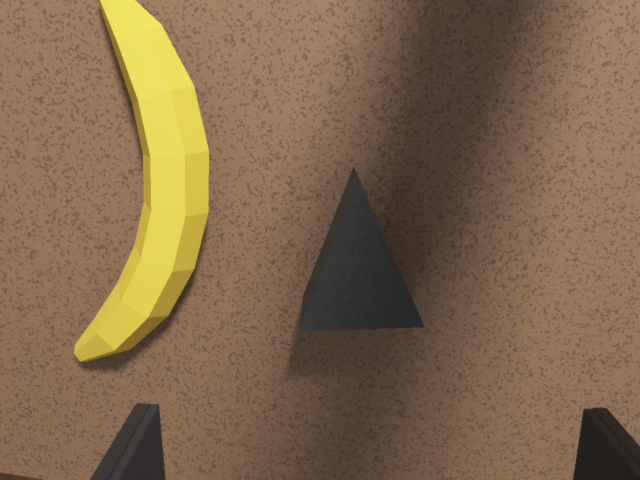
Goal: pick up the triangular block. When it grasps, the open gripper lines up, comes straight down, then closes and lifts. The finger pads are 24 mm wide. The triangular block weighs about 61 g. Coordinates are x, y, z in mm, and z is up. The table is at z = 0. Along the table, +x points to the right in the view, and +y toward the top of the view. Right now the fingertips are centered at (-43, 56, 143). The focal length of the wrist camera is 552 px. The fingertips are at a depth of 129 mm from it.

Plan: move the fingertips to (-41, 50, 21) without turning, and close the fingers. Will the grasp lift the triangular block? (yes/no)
yes
